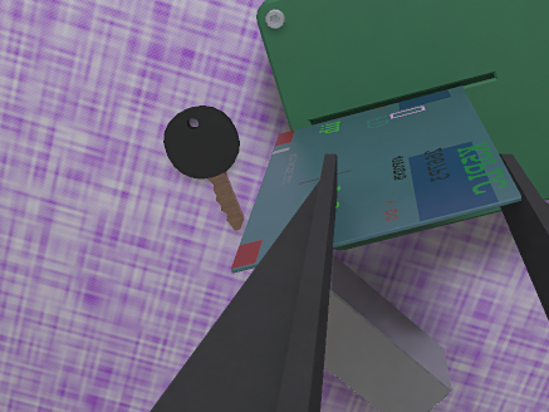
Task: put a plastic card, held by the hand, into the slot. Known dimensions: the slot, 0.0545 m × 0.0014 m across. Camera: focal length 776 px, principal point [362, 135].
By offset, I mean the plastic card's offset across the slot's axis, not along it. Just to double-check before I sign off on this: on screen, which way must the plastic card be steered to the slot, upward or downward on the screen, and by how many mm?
Upward, 2.7 mm
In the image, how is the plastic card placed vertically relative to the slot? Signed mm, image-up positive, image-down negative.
-2.7 mm
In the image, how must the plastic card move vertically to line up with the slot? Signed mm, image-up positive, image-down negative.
+2.7 mm
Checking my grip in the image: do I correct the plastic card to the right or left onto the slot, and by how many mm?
Right, 9.2 mm
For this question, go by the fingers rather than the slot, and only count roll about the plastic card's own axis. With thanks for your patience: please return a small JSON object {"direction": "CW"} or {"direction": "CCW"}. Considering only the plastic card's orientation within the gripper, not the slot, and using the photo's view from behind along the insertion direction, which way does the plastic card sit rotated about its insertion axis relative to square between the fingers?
{"direction": "CCW"}
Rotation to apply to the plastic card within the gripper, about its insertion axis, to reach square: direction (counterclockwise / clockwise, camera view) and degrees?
clockwise, 15.3°
